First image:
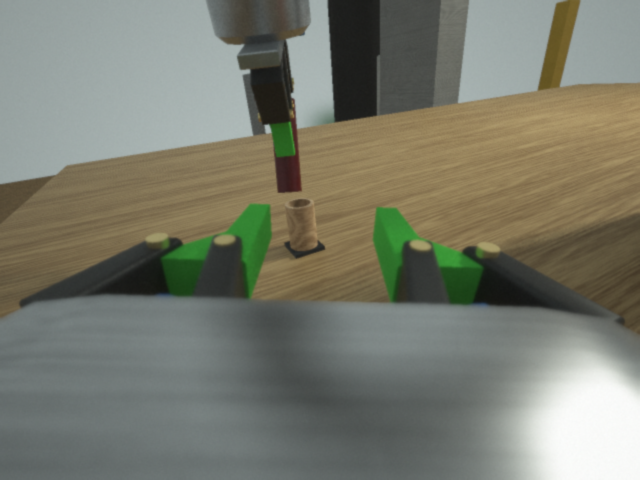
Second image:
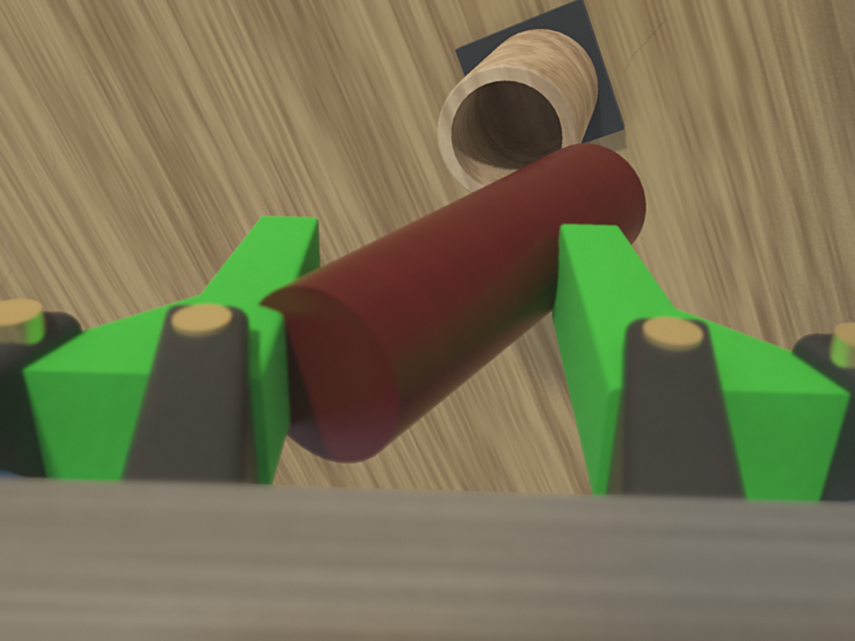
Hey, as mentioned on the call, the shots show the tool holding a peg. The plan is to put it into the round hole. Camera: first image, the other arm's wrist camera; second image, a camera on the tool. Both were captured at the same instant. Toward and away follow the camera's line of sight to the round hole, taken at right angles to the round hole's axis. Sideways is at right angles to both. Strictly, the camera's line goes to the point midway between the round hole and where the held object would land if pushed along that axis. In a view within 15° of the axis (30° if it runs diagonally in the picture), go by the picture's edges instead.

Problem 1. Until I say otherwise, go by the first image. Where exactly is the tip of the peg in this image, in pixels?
(289, 192)

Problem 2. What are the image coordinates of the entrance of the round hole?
(299, 203)

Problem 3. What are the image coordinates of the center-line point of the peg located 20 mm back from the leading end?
(287, 162)

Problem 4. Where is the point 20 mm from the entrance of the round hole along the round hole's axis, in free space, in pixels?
(295, 177)

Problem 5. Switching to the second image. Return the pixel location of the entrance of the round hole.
(505, 137)

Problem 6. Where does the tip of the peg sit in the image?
(587, 203)

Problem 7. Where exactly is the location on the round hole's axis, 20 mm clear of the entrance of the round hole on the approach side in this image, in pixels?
(480, 175)

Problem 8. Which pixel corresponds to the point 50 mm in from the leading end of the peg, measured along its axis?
(386, 333)

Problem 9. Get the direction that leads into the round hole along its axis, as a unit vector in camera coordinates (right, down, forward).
[0.25, -0.43, 0.87]

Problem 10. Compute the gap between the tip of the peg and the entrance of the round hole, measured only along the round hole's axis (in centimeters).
1.4 cm

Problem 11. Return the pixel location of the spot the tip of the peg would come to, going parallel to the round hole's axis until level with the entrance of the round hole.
(596, 174)

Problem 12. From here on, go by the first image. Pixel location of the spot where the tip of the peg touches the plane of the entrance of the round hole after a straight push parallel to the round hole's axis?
(292, 210)

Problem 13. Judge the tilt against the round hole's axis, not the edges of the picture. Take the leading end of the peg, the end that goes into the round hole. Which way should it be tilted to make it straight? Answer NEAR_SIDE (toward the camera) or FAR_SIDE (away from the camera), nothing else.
FAR_SIDE

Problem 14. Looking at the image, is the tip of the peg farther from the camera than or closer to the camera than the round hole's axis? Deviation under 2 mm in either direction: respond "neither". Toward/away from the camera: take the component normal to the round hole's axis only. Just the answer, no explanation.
Closer

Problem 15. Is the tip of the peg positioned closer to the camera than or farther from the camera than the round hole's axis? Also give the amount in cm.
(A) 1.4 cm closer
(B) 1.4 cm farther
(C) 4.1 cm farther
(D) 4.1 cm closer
A

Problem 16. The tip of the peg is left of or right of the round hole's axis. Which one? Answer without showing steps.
Left

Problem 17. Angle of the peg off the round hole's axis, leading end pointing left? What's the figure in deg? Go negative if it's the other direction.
3

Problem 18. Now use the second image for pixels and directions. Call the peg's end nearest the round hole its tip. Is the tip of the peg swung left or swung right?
It's swung right.

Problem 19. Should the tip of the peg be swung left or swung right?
It should be swung left.
